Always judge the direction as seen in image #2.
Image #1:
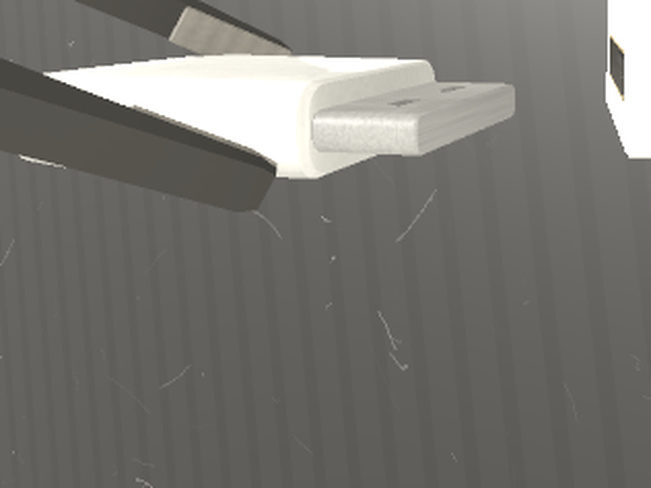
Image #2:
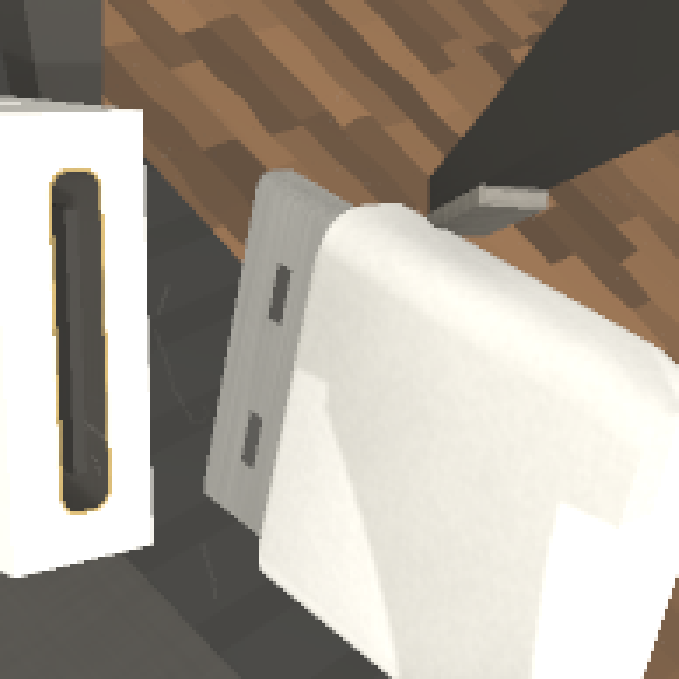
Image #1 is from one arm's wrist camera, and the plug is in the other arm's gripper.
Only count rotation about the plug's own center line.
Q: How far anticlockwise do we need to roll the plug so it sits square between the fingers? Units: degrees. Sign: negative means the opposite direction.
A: -13
